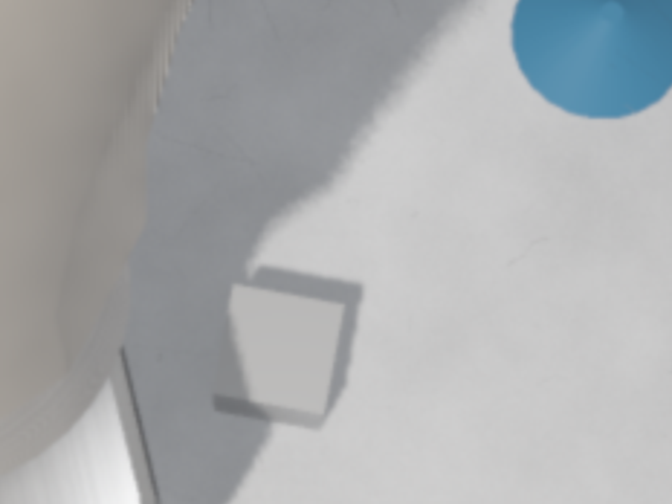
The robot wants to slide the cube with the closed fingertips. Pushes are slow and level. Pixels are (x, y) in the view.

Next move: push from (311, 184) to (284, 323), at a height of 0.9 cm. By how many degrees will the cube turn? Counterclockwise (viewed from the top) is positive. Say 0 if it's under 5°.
0

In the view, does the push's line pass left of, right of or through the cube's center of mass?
Through it

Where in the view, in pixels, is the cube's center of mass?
(277, 359)

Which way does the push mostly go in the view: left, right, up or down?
down
